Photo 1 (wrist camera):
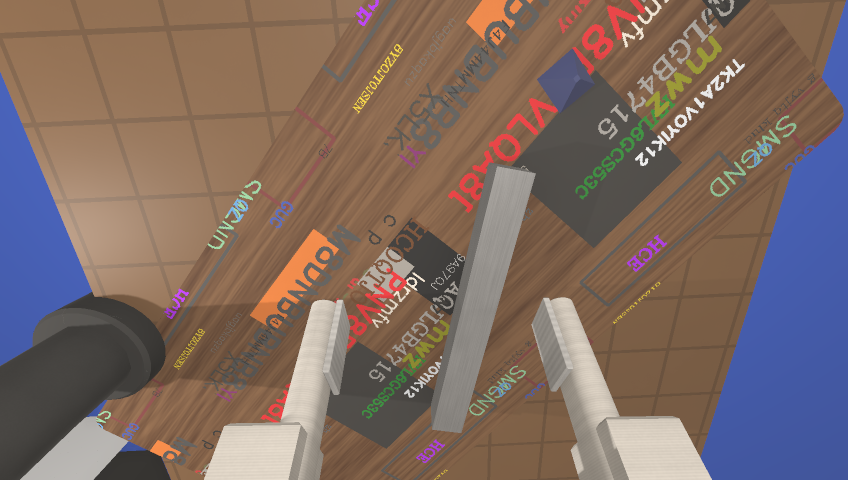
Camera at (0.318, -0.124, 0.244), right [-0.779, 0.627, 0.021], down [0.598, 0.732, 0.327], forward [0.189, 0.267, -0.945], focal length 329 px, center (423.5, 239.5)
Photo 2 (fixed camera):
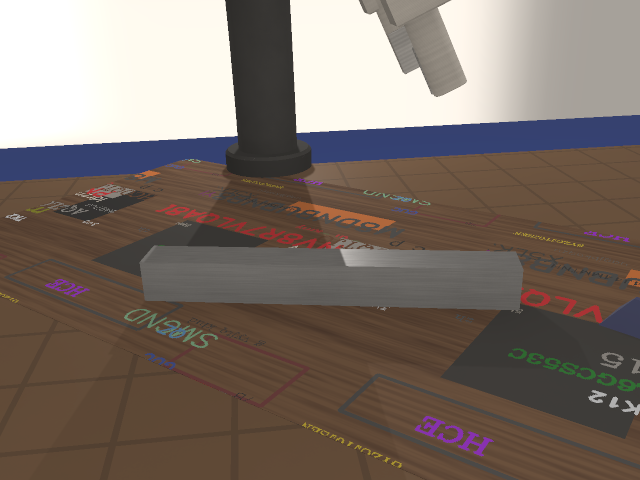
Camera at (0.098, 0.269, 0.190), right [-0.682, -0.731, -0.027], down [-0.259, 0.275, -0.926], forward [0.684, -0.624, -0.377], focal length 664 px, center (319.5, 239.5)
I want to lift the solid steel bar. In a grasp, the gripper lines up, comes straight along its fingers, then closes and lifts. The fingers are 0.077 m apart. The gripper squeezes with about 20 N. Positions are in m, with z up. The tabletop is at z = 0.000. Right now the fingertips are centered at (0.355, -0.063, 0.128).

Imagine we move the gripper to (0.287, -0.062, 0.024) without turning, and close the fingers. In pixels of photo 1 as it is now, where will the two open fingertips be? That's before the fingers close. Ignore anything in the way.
(455, 171) and (569, 171)

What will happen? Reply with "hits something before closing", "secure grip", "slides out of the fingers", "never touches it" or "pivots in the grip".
pivots in the grip
